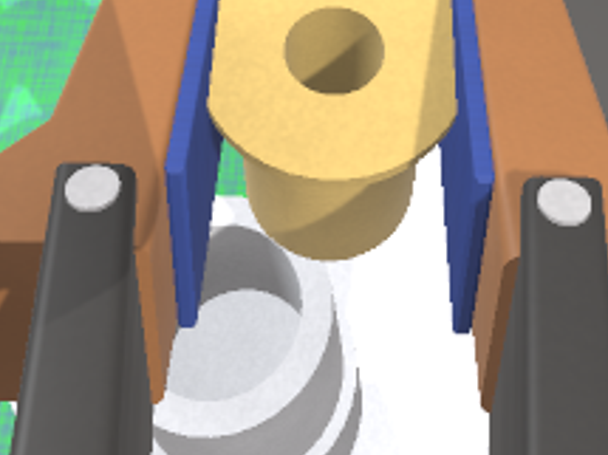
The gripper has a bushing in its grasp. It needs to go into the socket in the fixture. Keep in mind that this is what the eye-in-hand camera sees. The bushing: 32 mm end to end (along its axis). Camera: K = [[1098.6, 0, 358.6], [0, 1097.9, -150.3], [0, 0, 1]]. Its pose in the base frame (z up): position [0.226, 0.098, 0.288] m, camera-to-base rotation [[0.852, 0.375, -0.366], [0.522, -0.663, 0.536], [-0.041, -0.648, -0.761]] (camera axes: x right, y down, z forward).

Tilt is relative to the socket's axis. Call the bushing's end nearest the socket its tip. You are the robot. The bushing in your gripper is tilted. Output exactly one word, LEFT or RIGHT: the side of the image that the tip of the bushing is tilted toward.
LEFT

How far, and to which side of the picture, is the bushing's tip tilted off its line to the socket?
4.3° to the left

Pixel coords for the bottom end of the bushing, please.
(329, 177)

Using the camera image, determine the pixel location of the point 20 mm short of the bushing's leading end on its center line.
(332, 104)

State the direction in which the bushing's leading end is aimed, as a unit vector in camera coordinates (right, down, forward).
[-0.03, 0.65, 0.76]

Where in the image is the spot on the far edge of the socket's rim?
(198, 228)

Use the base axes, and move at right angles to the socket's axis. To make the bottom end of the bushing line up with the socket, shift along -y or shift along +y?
-y

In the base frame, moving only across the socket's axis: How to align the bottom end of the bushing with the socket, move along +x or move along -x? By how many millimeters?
6.1 mm -x

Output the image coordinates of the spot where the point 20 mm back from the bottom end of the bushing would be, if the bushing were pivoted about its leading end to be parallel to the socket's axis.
(319, 105)

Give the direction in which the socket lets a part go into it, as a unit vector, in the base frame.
[0.00, 0.00, -1.00]

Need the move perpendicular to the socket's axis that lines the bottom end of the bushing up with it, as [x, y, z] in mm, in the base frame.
[-6.1, -19.3, 0.0]

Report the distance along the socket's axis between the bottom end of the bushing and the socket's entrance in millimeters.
10.0 mm

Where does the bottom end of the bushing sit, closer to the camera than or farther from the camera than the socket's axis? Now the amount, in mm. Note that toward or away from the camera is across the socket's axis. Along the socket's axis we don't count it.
8.1 mm farther

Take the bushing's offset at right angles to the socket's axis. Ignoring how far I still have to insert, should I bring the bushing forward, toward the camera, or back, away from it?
I should bring it forward.
